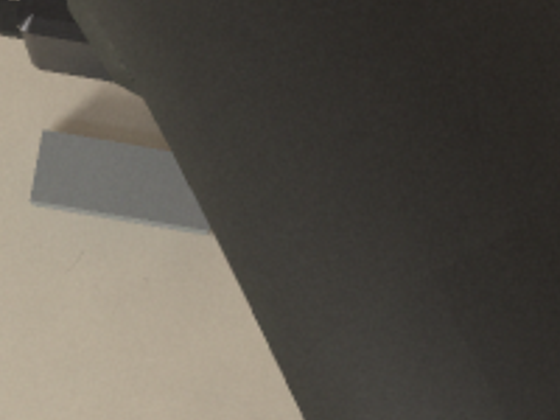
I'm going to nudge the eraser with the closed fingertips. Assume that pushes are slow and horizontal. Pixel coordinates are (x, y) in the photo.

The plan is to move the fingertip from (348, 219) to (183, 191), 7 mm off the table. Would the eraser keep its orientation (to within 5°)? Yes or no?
Yes
